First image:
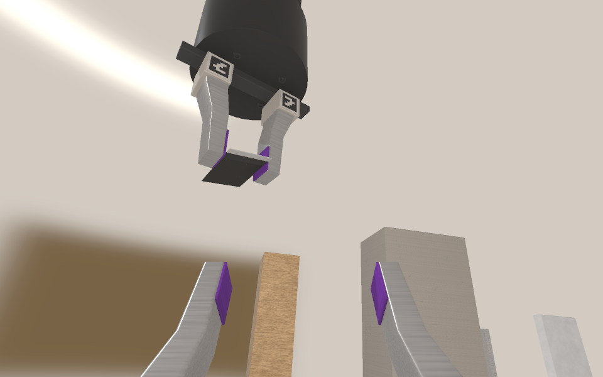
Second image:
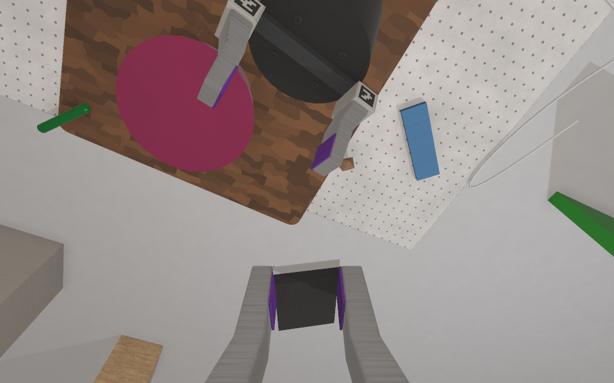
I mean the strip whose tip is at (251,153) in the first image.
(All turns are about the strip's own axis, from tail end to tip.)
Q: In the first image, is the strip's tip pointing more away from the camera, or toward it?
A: toward
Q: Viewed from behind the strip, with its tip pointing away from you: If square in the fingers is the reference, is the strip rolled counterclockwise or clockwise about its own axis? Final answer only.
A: clockwise
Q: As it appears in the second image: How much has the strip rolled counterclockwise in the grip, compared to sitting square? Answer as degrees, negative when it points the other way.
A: 9
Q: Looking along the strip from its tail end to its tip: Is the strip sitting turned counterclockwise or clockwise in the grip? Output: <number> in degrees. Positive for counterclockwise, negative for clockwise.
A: -9
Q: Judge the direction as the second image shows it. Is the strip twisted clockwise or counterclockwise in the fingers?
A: counterclockwise
